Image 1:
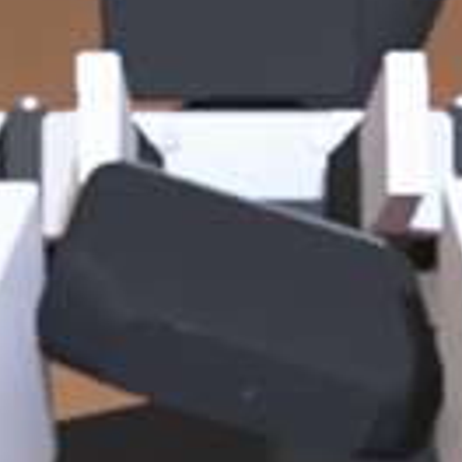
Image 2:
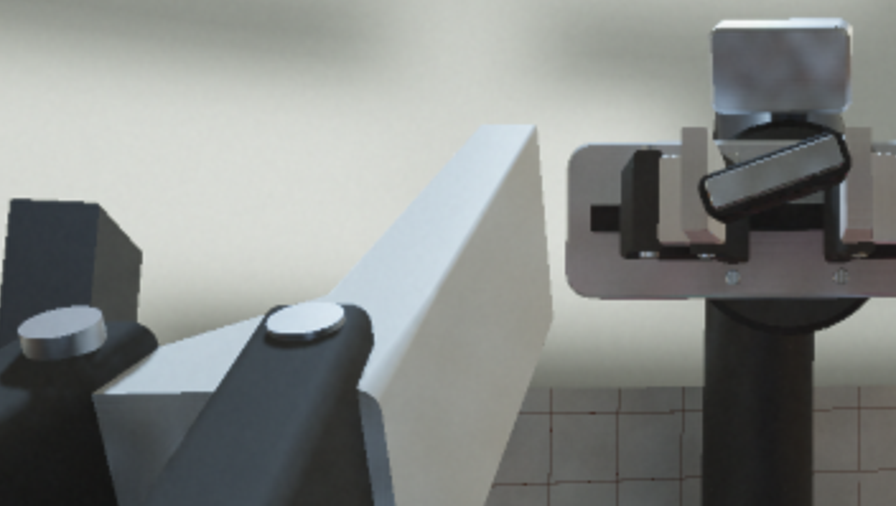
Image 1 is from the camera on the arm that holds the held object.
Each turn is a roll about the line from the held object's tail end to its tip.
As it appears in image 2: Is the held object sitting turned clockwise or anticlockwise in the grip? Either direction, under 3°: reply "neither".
Anticlockwise
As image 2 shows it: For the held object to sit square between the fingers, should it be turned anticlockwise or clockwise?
Clockwise
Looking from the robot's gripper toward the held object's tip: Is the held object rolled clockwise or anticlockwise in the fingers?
Clockwise
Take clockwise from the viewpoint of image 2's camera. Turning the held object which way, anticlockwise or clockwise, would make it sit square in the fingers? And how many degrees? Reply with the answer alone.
19.2° clockwise
